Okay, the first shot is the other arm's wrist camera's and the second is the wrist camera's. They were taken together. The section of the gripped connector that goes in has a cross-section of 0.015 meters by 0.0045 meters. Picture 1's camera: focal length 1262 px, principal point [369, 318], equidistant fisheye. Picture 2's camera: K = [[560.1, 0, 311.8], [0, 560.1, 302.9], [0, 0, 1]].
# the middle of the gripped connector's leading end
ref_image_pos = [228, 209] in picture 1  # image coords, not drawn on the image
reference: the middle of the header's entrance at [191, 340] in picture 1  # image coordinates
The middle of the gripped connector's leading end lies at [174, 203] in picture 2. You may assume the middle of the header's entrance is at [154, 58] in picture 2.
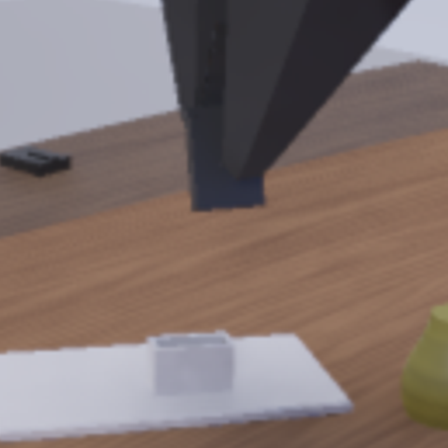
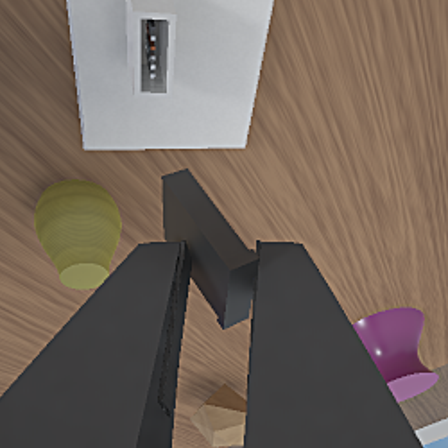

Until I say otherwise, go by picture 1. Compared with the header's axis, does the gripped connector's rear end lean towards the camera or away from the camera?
away
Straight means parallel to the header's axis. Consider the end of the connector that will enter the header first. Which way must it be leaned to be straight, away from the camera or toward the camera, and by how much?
Away from the camera, 17°
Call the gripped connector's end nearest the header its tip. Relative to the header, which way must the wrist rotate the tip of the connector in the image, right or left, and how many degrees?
Left, 8 degrees
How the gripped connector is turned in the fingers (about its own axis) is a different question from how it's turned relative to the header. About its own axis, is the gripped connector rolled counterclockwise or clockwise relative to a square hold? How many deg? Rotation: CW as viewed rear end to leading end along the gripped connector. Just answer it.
clockwise, 14°
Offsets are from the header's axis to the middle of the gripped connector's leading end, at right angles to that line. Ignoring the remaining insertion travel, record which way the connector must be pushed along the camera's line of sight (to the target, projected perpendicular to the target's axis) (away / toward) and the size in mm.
Toward, 1.0 mm
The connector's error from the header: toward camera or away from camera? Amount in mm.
Away from camera, 1.0 mm.
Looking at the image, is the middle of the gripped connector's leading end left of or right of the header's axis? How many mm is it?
right, 6.5 mm
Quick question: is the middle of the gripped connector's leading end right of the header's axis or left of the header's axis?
right
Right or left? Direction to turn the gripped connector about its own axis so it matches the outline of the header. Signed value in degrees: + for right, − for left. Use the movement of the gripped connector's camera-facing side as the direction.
-2
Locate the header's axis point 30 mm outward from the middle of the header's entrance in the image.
[197, 208]
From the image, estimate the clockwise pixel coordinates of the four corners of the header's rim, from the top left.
[154, 338], [222, 334], [228, 342], [159, 347]
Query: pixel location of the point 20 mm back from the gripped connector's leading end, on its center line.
[221, 114]
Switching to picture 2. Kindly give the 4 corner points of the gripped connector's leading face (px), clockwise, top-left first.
[160, 175], [186, 167], [185, 228], [163, 236]
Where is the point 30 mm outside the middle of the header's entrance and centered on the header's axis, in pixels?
[181, 177]
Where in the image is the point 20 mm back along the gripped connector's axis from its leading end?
[235, 289]
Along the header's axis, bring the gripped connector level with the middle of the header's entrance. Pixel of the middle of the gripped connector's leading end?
[149, 87]
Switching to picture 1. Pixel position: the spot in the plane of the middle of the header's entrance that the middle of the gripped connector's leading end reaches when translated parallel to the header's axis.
[221, 340]
